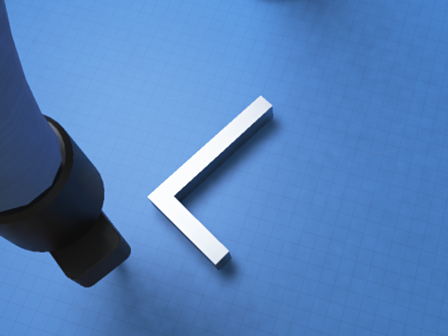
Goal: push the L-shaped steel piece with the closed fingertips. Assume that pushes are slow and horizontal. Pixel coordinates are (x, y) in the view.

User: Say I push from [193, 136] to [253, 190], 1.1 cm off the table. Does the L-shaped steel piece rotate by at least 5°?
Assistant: Yes.
